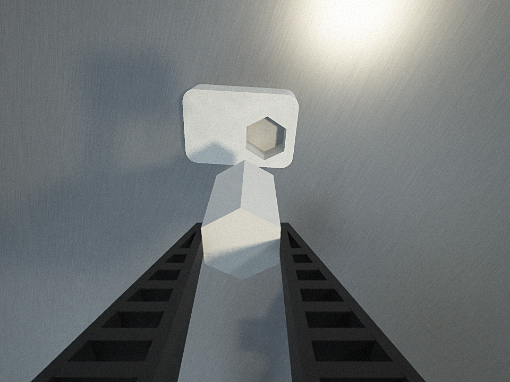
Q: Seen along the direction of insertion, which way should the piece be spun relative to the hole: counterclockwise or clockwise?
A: It should be spun clockwise.
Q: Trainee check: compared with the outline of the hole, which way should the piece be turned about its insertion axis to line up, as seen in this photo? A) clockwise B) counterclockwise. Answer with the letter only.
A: A
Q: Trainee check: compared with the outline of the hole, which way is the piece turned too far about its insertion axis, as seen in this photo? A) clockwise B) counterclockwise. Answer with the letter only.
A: B
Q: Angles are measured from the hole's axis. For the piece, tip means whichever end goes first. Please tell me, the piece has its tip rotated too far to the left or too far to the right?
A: Too far to the left.
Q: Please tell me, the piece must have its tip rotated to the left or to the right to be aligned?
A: To the right.
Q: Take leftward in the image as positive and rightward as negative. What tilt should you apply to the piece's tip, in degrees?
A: -2°
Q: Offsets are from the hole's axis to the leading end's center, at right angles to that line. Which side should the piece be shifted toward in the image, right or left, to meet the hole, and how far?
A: Right, 10.9 mm
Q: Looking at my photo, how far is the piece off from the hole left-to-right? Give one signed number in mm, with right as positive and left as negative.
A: -10.9 mm
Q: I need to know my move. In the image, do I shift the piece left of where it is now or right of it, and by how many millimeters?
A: Right of it, 10.9 mm
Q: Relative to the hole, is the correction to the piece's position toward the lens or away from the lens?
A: Toward the lens
